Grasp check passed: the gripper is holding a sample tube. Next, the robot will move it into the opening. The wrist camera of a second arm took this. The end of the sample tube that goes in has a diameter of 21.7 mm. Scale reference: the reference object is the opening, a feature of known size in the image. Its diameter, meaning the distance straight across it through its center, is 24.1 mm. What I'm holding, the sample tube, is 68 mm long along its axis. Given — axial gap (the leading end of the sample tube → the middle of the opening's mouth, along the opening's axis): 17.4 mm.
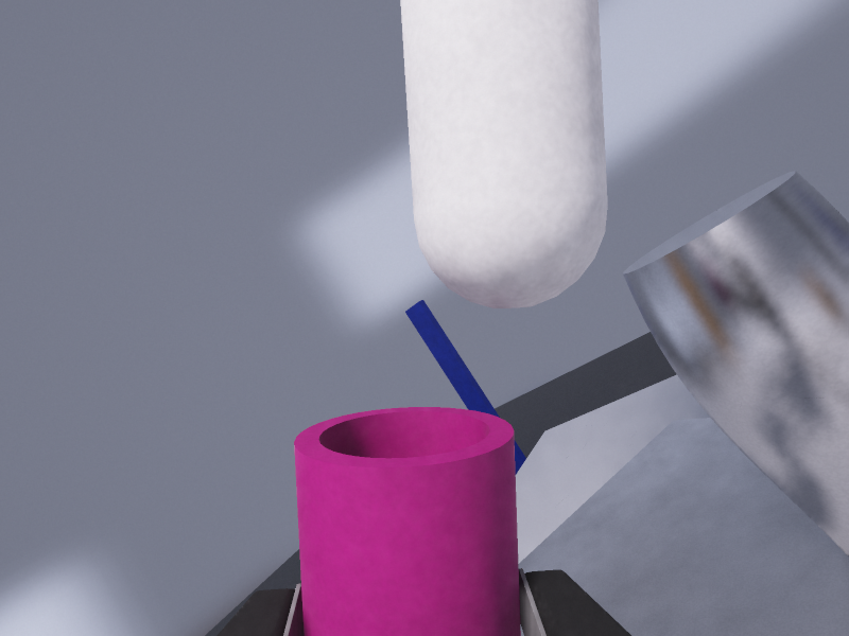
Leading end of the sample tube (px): [512, 307]
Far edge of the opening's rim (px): [411, 411]
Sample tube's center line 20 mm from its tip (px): [503, 133]
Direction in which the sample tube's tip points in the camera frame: [0.06, 1.00, 0.04]
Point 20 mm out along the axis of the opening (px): [399, 291]
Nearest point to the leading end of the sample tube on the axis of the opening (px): [399, 309]
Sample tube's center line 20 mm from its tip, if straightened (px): [506, 133]
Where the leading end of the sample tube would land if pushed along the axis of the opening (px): [517, 454]
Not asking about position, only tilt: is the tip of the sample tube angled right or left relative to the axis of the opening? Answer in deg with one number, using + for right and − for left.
1
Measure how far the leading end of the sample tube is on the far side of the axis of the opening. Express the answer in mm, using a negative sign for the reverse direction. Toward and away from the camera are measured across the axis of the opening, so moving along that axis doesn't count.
-12
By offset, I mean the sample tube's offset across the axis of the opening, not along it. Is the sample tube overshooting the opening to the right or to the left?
right
